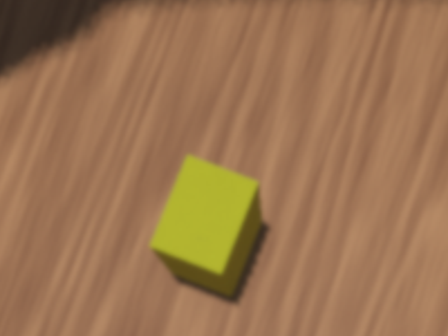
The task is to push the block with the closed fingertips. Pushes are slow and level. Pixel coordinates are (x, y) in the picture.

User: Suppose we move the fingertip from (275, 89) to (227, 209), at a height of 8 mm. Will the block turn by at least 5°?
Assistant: No
